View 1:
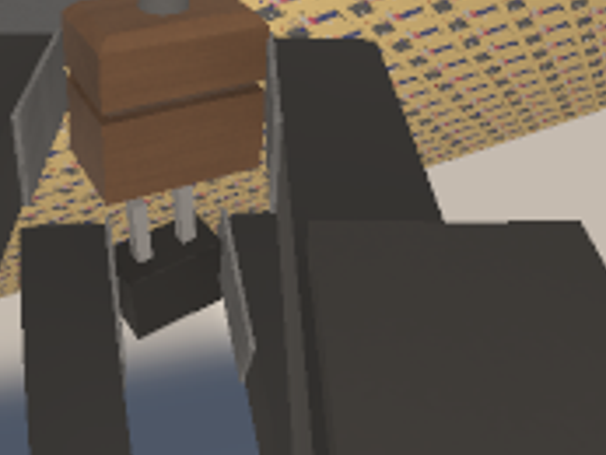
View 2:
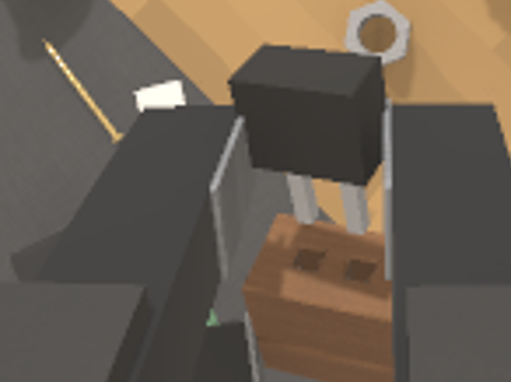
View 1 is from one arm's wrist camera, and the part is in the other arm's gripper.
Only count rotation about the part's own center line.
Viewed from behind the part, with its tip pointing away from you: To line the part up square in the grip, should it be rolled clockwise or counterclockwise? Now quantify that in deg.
22 degrees counterclockwise
